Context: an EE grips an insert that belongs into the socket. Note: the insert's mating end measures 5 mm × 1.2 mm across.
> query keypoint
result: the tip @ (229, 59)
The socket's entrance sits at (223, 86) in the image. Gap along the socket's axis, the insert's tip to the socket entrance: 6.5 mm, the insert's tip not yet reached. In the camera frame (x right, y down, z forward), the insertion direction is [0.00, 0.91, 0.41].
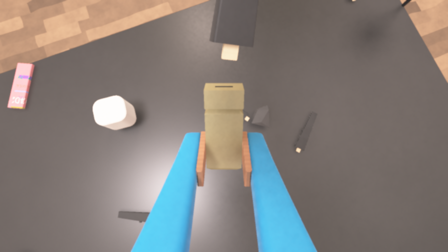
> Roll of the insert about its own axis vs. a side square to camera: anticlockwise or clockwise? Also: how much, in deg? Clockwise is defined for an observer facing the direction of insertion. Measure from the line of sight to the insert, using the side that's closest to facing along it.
Hard to tell from this view: probably between 3° clockwise and 28° anticlockwise. A closer look or another angle would help.
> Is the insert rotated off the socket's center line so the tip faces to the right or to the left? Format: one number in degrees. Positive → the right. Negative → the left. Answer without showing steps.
-8
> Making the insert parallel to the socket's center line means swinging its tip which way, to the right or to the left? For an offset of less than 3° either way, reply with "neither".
right
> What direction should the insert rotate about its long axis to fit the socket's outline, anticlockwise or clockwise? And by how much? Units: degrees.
Can't tell exactly from this view: probably between 39° clockwise and 8° clockwise. I'd look again from closer, or from another side.
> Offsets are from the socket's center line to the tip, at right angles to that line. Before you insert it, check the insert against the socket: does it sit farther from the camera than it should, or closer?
Farther
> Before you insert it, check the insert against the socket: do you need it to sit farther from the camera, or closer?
Closer
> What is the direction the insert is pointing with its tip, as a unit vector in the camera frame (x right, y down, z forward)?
[-0.14, 0.92, 0.36]
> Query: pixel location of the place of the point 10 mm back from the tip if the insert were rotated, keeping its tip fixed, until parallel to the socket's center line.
(229, 26)
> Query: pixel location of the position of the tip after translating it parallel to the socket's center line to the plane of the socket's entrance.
(228, 79)
